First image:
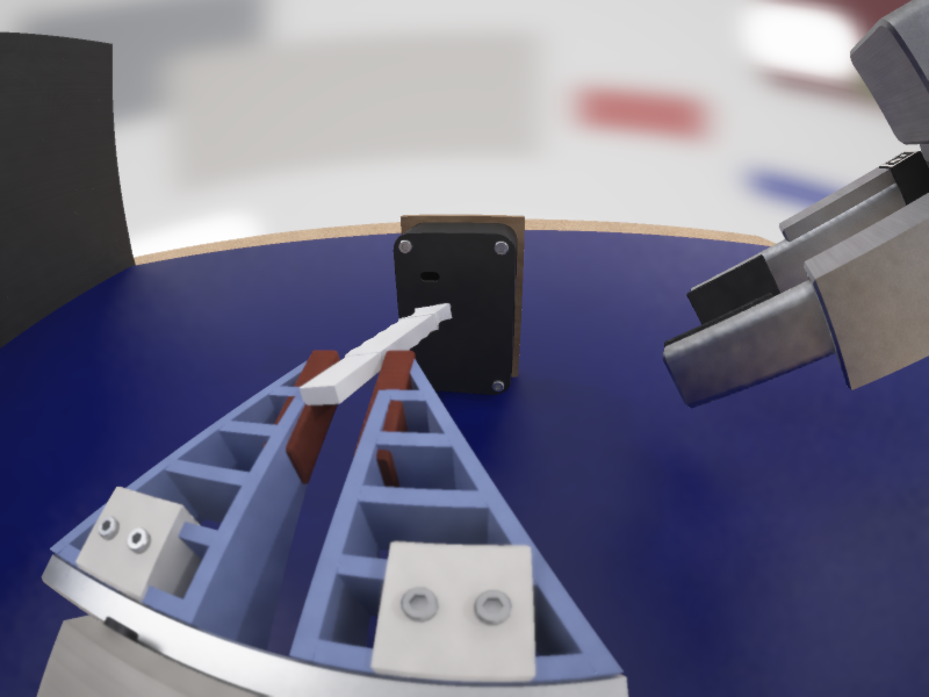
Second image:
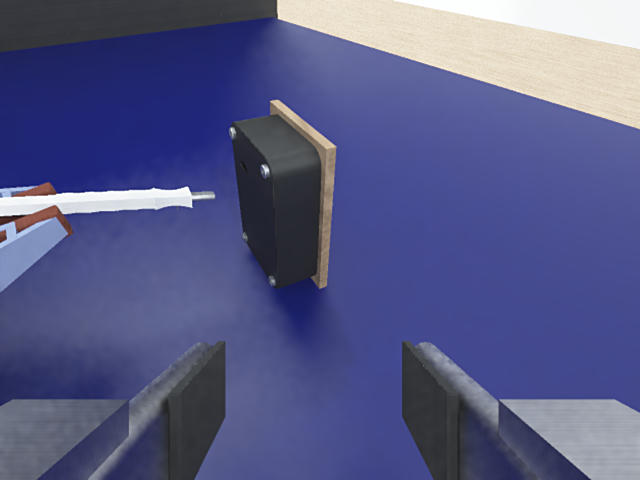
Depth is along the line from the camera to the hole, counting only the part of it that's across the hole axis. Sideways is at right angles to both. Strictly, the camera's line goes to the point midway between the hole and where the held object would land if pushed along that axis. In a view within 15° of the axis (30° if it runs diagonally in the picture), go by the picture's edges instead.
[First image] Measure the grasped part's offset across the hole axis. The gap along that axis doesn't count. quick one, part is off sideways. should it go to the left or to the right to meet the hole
to the left

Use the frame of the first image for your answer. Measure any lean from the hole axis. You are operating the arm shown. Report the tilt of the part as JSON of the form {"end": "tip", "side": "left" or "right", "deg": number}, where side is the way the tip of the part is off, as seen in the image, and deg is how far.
{"end": "tip", "side": "right", "deg": 10.3}

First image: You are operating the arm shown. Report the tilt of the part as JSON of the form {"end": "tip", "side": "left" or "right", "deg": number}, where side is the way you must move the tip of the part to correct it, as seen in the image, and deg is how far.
{"end": "tip", "side": "left", "deg": 10.3}

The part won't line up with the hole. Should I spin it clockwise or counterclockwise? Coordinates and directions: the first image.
Spin it 12.5° clockwise.

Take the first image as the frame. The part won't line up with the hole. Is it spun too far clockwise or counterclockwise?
It's spun 12.5° too far counterclockwise.

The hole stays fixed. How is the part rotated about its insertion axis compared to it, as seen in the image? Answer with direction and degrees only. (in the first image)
counterclockwise 12.5 degrees

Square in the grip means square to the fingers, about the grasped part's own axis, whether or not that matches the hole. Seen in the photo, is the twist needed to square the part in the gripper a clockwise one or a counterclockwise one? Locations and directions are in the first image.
It's a clockwise twist.

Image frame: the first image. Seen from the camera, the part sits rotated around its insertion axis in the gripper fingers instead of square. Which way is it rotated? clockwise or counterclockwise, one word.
counterclockwise

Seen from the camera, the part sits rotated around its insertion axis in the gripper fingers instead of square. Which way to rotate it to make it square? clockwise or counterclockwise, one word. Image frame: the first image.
clockwise

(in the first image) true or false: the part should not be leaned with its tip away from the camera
true
